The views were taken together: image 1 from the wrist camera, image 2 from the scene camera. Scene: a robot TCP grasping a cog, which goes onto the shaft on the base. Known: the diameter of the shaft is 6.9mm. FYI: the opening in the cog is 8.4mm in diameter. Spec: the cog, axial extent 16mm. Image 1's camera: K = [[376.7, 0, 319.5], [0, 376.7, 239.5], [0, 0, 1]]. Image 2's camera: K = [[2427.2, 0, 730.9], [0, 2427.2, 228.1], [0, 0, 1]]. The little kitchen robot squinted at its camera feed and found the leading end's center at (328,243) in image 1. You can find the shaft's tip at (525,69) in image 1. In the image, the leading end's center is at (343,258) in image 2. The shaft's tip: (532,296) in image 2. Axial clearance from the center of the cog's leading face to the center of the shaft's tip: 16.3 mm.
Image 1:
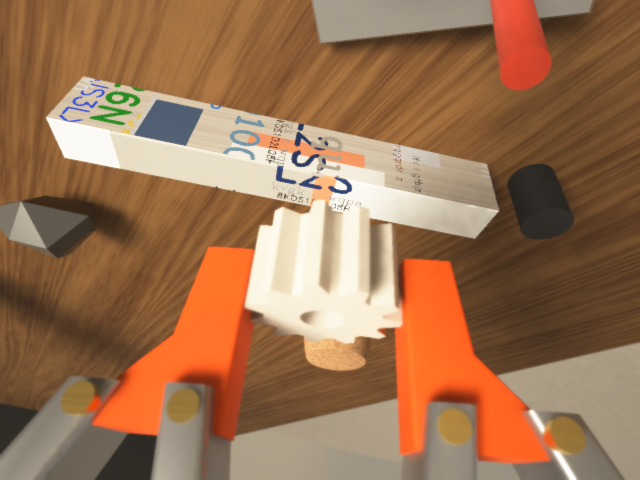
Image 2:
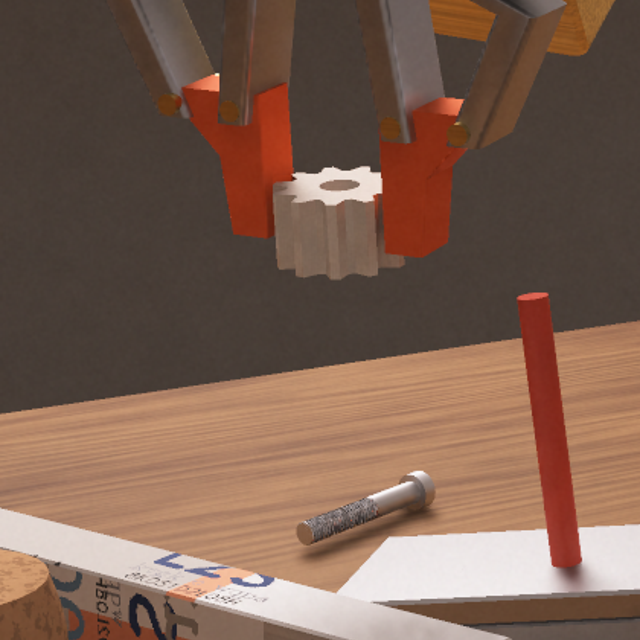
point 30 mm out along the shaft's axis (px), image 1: (556,217)
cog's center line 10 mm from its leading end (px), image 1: (325,288)
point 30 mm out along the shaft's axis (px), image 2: (515,161)
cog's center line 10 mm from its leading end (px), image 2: (341,212)
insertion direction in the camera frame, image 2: [0.11, 0.98, 0.19]
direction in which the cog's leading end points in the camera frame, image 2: [0.01, 0.95, 0.30]
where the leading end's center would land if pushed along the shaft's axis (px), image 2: (354,333)
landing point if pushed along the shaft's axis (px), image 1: (342,186)

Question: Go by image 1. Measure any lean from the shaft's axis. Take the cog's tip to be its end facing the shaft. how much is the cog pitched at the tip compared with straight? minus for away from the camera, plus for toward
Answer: +5°

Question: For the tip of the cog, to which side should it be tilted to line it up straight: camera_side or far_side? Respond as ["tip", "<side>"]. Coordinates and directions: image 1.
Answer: ["tip", "far_side"]

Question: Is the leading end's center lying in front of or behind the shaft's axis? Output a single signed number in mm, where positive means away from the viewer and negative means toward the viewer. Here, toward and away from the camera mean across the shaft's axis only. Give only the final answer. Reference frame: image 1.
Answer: +27.2

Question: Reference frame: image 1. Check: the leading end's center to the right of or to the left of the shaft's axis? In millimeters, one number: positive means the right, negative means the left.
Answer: -30.4

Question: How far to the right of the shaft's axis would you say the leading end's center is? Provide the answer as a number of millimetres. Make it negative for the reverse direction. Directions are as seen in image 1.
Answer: -30.4

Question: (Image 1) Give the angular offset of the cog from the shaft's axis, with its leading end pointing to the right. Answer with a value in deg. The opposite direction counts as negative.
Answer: -7

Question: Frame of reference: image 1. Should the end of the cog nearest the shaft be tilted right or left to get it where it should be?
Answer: right
